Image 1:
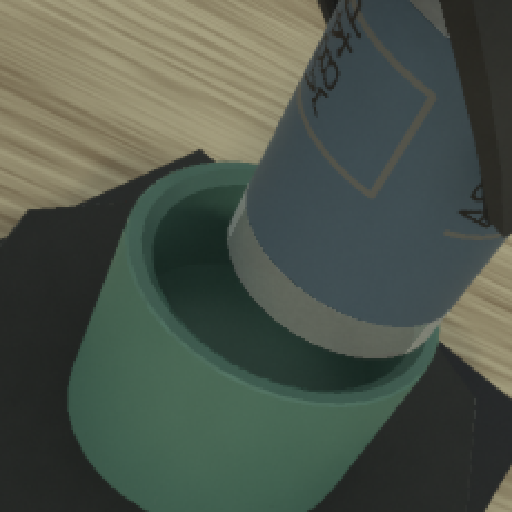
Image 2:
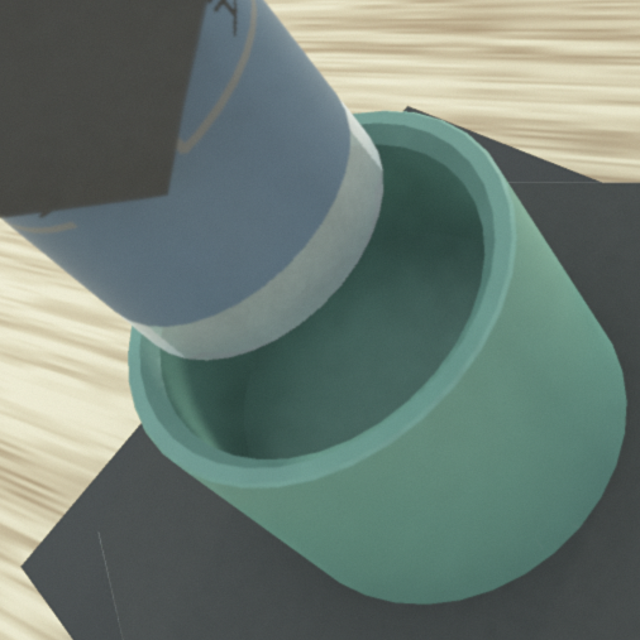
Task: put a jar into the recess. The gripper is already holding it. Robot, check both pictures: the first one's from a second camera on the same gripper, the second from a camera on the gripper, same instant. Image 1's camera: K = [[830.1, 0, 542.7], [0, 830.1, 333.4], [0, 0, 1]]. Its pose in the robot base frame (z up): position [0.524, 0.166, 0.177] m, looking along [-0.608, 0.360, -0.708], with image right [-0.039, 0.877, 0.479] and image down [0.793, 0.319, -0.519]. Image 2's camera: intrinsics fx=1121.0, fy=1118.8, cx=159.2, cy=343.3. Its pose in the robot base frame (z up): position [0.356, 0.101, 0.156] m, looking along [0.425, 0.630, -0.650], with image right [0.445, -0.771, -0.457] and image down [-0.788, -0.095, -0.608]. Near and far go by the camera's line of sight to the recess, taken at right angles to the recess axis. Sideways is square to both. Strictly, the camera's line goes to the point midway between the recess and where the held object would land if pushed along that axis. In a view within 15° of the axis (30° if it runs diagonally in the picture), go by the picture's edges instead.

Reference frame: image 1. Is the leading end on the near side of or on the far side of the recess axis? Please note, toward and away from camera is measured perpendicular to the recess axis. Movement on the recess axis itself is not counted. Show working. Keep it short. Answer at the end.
Image 1: leading end at (335, 276), recess at (298, 273)
Image 2: leading end at (257, 238), recess at (300, 285)
Let g be the gap along the axis, d the offset away from image 1's camera, and s the offset to the right in image 1
s ≈ 5.4 mm
In image 1 it looks 2.5 mm out along the axis: 0.75 g + 0.66 d - 0.02 s = 2.5
In image 2 it looks 0.1 mm across the axis (right is positive): -0.92 d - 0.4 s = 0.1
Solving: g = 5.6 mm, d = -2.5 mm
=> Near side
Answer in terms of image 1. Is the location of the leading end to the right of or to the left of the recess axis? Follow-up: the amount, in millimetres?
5.4 mm right
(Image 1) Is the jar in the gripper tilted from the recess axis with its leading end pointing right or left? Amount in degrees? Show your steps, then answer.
Leading end at (335, 276)
30 mm back along its center line: (418, 145)
If it were straight, that would be at (416, 144)
The difference has a component of 2.8 px right
At about 6.96 px/mm, that's 2.8 / 6.96 = 0.4 mm
Its back end leans asin(0.4 / 30) = 1° that way, so its leading end points left
=> 1° left
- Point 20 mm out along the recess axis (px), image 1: (345, 191)
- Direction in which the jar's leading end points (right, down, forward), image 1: [-0.55, 0.61, 0.57]
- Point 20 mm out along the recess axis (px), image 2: (214, 195)
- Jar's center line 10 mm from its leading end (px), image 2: (213, 194)
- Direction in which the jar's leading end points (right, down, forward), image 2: [0.59, 0.48, 0.65]
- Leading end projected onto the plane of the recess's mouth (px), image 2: (279, 261)
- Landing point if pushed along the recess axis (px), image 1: (322, 297)
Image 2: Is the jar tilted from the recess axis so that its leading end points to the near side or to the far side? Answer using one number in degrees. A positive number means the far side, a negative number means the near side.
-1
